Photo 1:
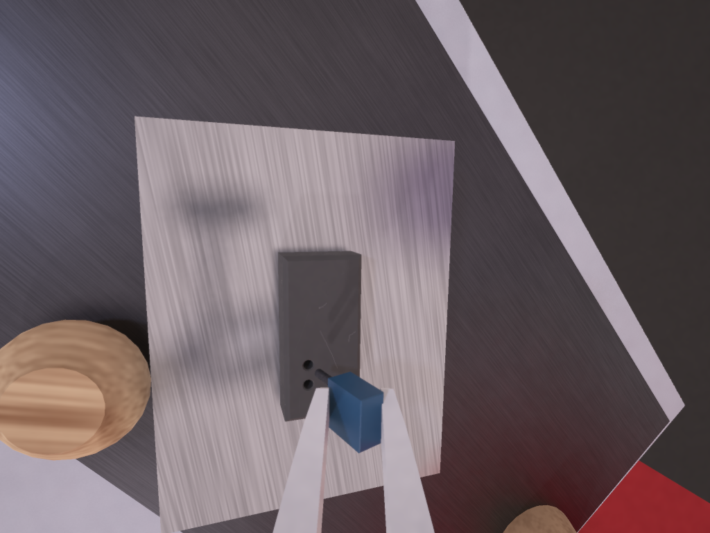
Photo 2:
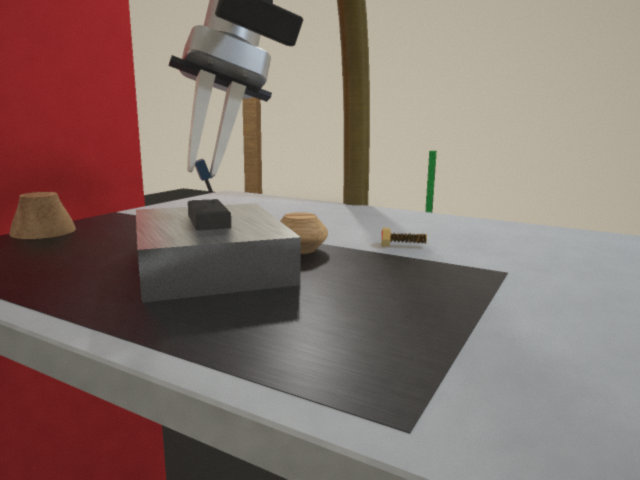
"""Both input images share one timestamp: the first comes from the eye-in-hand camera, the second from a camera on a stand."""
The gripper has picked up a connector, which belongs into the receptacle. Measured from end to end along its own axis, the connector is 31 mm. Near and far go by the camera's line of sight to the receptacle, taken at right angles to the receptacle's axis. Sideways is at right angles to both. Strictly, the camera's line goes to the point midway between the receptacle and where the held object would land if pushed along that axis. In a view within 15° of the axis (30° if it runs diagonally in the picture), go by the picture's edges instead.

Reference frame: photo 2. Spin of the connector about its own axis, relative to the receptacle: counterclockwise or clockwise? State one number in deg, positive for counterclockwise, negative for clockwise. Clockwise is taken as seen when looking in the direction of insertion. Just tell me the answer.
0

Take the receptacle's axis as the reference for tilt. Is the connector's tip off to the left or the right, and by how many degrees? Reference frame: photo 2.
The right, 19°

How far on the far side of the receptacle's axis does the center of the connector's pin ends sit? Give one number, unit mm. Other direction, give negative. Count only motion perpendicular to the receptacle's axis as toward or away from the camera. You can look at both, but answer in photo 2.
-1.3

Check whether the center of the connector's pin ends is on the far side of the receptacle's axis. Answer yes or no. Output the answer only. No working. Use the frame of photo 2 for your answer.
No

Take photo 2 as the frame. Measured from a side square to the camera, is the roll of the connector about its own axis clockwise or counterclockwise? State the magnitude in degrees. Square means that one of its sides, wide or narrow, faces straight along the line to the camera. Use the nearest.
Hard to tell from this view: probably between 14 degrees clockwise and 24 degrees counterclockwise. I'd look again from closer, or from another side.

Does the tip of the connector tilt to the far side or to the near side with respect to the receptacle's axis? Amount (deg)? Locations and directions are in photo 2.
1 degree to the far side
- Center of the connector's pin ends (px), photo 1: (318, 383)
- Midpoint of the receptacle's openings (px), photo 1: (308, 375)
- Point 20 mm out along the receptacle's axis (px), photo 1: (320, 398)
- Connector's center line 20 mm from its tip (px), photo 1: (350, 407)
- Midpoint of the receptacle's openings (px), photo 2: (212, 202)
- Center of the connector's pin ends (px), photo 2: (210, 191)
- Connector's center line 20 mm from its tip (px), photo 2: (203, 171)
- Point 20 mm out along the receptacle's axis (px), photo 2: (211, 181)
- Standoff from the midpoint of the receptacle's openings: 10.5 mm
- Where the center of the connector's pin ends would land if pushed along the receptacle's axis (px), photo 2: (211, 202)
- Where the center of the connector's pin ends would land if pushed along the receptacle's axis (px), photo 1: (312, 371)

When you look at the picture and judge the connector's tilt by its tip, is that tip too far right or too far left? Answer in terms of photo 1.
The tip is too far left.

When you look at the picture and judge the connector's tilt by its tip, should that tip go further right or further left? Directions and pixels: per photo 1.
The tip should go further right.
